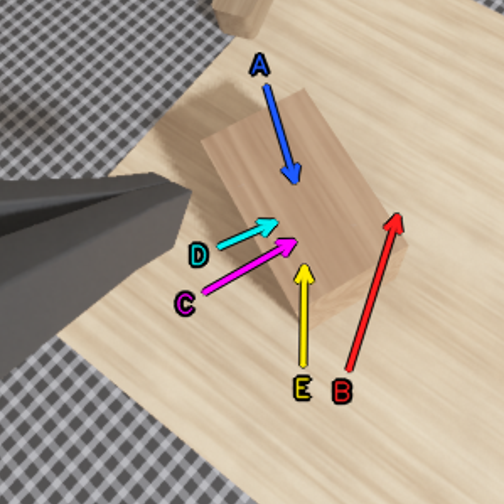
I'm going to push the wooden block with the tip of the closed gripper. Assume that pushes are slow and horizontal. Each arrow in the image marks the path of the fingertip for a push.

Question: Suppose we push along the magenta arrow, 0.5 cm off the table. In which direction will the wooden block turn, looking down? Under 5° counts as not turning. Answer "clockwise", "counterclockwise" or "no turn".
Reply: no turn
